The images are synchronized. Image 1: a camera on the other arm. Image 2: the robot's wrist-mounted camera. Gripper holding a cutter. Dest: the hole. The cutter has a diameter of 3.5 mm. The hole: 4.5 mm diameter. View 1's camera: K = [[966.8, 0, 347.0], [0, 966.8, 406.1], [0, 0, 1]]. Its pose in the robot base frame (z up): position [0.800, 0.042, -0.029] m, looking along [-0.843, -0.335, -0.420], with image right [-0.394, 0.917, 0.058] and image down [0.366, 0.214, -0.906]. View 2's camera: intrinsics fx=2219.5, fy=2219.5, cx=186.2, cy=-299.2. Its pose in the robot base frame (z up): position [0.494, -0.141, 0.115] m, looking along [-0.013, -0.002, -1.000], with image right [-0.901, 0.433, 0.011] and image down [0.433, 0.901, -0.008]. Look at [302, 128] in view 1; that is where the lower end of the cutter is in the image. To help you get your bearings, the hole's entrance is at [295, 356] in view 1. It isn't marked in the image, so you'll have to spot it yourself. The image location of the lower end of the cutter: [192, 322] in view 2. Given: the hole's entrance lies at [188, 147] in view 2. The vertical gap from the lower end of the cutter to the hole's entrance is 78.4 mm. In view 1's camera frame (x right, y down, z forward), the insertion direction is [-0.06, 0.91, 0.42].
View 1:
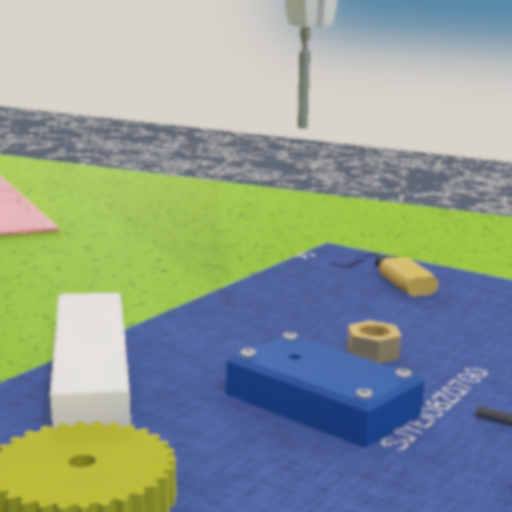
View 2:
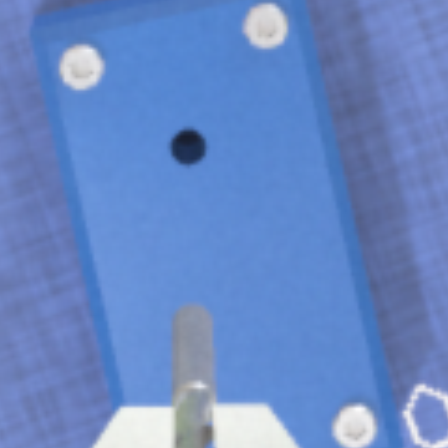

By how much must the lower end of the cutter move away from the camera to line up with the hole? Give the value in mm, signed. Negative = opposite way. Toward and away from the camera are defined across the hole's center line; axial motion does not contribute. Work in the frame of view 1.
0
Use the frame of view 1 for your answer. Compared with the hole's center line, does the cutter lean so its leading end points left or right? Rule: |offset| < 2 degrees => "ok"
ok
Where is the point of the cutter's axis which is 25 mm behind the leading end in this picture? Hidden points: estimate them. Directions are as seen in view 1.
[305, 44]
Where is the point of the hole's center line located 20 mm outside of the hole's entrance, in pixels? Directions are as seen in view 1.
[297, 302]
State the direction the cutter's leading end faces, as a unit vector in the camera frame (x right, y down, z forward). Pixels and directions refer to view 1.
[-0.05, 0.90, 0.42]
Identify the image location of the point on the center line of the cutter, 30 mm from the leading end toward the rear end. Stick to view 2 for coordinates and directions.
[194, 433]
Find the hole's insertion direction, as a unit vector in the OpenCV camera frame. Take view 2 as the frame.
[-0.01, 0.01, 1.00]
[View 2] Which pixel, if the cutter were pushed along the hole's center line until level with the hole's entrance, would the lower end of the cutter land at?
[183, 148]
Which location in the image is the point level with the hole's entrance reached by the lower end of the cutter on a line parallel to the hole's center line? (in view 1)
[293, 357]
